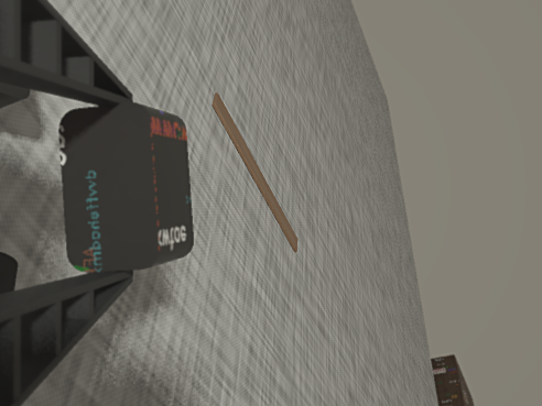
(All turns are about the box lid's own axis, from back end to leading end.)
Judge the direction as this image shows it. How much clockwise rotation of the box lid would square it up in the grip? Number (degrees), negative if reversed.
4
